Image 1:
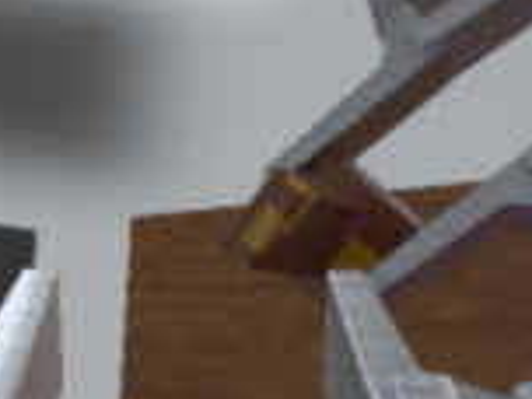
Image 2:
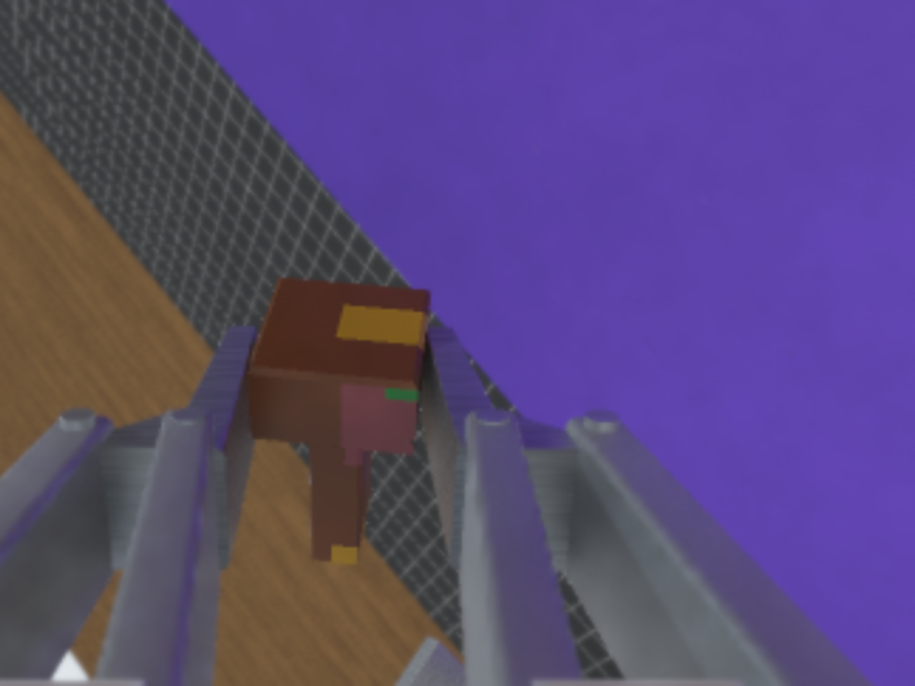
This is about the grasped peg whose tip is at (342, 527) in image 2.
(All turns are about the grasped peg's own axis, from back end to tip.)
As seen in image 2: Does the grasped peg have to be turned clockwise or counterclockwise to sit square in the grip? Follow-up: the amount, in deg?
8° counterclockwise
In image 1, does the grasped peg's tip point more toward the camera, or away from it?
toward
